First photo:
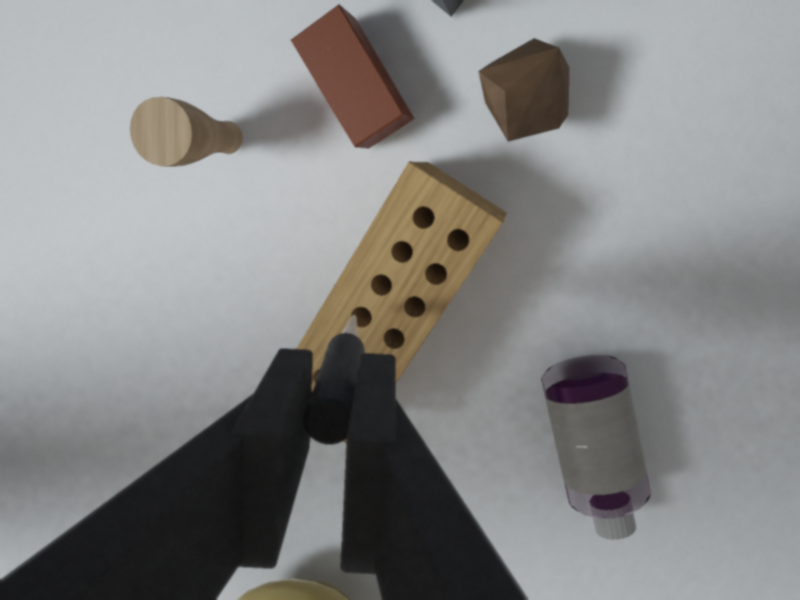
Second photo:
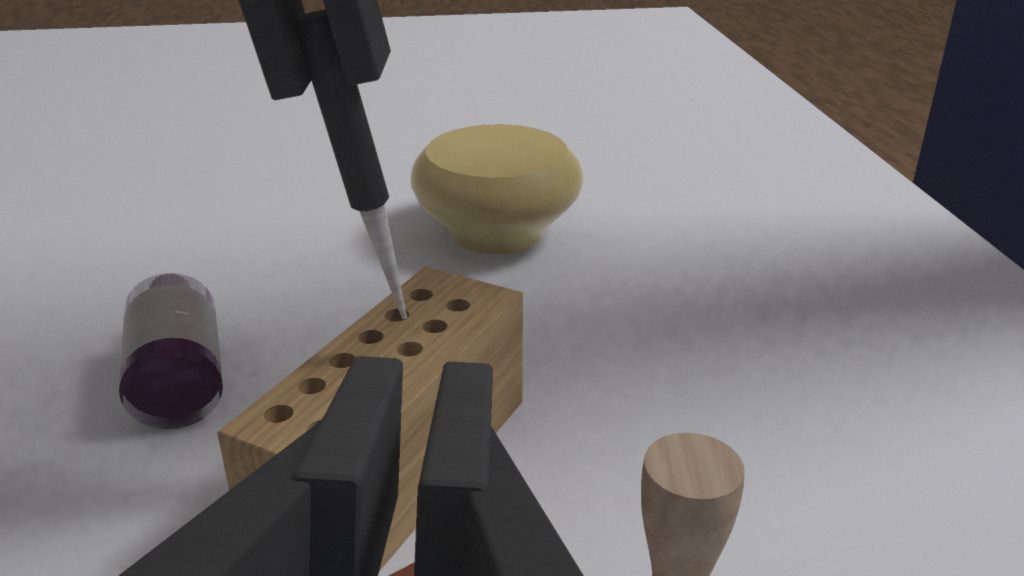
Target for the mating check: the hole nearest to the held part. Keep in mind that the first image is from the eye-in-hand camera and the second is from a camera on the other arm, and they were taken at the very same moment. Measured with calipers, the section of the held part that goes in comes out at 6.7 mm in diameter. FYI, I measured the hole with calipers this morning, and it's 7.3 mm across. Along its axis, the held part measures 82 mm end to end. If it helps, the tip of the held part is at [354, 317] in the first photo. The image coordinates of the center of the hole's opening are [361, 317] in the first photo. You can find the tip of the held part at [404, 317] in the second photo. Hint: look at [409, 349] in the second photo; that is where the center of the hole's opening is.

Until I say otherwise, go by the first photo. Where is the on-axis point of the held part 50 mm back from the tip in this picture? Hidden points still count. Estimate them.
[341, 369]

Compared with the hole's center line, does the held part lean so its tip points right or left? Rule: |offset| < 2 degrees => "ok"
left

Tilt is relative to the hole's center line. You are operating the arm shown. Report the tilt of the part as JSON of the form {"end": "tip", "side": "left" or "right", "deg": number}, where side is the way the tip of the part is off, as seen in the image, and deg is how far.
{"end": "tip", "side": "left", "deg": 11.0}

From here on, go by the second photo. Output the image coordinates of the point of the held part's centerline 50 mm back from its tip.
[353, 145]

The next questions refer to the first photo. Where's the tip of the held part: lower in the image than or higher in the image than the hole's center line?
higher

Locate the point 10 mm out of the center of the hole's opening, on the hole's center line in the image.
[353, 324]

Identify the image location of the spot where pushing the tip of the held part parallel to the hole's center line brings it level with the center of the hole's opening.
[363, 308]

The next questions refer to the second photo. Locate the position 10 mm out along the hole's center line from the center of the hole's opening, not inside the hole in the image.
[407, 318]

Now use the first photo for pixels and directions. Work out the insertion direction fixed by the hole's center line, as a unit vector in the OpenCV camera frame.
[0.18, -0.20, 0.96]

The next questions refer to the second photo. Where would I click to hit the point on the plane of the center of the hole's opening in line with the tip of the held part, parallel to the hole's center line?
[407, 354]

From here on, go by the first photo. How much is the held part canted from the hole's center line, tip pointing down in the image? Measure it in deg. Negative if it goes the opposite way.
-1.4
